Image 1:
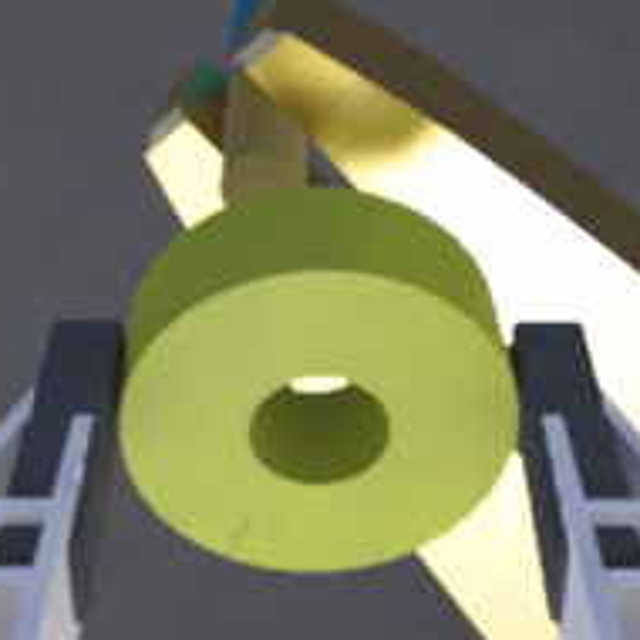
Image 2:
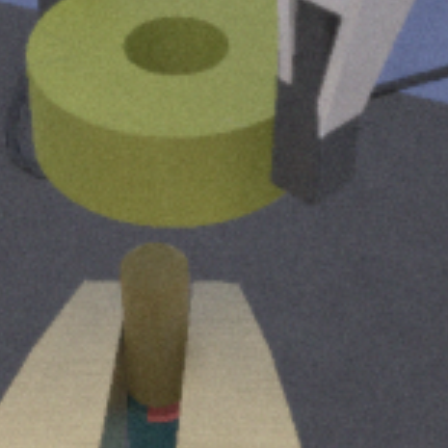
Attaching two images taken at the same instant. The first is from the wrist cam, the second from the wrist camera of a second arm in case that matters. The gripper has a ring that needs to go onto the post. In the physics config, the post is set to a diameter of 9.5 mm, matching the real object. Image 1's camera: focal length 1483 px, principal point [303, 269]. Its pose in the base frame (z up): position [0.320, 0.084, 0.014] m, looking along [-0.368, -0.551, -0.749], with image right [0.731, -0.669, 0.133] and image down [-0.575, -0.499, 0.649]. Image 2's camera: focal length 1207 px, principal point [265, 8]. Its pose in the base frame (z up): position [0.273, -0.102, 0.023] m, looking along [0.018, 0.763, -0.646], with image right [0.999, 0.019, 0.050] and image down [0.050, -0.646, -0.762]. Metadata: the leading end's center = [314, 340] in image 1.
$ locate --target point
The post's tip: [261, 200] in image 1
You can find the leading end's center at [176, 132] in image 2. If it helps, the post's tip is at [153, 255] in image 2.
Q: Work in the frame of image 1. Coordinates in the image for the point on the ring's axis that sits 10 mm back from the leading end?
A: [318, 409]

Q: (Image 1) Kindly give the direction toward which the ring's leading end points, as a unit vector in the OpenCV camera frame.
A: [-0.03, -0.58, 0.81]

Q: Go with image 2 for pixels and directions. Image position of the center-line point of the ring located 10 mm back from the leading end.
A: [176, 66]

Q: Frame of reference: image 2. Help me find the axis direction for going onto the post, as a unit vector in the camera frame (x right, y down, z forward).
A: [-0.01, 0.86, 0.51]

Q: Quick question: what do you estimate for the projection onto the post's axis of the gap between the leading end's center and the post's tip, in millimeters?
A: 24.1 mm

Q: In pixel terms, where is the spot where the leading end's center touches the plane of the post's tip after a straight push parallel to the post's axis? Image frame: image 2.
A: [181, 276]

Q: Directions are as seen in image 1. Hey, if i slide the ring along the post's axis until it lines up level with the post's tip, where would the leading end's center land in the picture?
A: [314, 201]

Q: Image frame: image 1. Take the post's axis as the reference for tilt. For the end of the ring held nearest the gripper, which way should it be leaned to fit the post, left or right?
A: left

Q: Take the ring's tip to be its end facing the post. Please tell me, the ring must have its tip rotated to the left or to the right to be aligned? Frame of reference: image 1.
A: To the right.

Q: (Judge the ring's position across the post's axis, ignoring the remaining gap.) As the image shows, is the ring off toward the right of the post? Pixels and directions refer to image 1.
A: Yes

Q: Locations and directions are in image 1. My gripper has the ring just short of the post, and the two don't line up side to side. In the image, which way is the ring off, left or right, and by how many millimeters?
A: Right, 5.7 mm

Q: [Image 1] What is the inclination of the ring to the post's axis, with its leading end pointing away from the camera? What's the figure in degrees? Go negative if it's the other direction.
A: 0

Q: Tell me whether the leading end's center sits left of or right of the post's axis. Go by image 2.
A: Right

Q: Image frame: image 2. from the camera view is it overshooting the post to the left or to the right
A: to the right
